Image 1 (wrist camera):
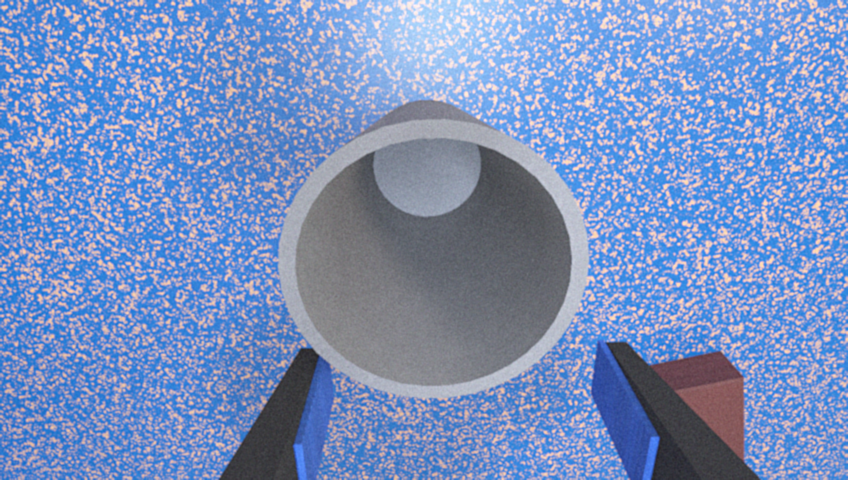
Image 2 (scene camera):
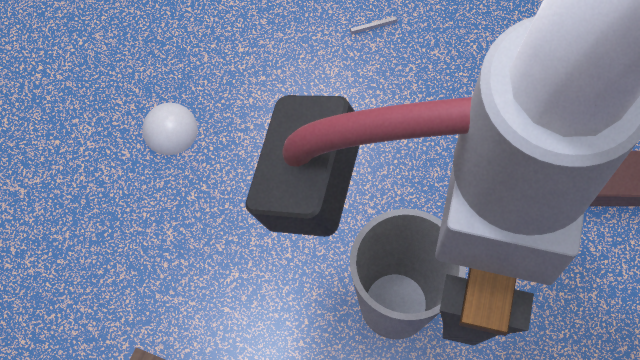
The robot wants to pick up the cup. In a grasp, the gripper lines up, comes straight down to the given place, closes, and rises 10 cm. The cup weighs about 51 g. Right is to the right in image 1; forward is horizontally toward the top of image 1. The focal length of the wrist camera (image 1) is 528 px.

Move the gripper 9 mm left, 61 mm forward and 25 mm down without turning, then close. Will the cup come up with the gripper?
Yes

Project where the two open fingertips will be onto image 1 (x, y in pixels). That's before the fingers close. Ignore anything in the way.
[296, 122] and [561, 117]

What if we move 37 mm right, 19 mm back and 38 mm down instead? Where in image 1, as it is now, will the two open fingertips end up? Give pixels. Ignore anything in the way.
[458, 346] and [658, 342]

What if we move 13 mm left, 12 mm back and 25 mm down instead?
[306, 355] and [524, 350]
